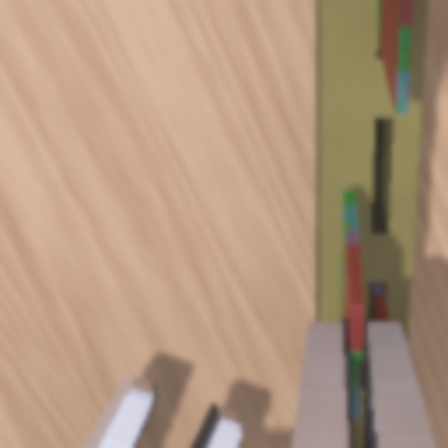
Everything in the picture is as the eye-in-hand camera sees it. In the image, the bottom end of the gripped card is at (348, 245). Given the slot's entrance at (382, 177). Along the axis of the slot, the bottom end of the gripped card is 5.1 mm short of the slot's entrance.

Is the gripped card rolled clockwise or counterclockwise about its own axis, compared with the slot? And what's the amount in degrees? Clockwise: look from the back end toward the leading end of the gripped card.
0°
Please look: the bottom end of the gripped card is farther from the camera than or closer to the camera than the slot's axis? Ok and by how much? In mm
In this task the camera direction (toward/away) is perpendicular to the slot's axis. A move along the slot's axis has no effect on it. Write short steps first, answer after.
Leading end at (348, 245), slot at (382, 177)
Gap along the axis ≈ 5.1 mm
Pushed straight in, it lands at (345, 228)
Its miss has a component of 43.7 px farther from the camera
Scale that way ≈ 4.49 px/mm
Offset = 43.7 / 4.49 = 9.7 mm
Answer: 9.7 mm farther
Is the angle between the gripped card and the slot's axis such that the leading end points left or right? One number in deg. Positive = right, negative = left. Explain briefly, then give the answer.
Leading end at (348, 245)
30 mm back along its center line: (355, 356)
If it were straight, that would be at (364, 358)
The difference has a component of 8.8 px left
At about 6.3 px/mm, that's 8.8 / 6.3 = 1.4 mm
Its back end leans asin(1.4 / 30) = 3° that way, so its leading end points right
Answer: 3
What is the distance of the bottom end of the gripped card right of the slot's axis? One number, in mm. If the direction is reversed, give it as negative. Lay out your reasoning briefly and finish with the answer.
Leading end at (348, 245), slot at (382, 177)
Gap along the axis ≈ 5.1 mm
Pushed straight in, it lands at (345, 228)
Its miss has a component of 44.5 px left
Scale that way ≈ 5.52 px/mm
Offset = 44.5 / 5.52 = 8.1 mm
Answer: -8.1
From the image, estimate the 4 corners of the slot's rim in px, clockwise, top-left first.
(374, 117), (394, 116), (388, 234), (370, 234)
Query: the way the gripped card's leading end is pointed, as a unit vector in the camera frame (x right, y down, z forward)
[-0.01, -0.57, 0.82]
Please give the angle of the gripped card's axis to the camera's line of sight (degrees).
36
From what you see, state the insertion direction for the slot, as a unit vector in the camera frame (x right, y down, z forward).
[-0.06, -0.58, 0.81]
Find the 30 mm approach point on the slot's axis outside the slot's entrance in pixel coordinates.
(403, 283)
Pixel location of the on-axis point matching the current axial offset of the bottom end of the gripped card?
(385, 193)
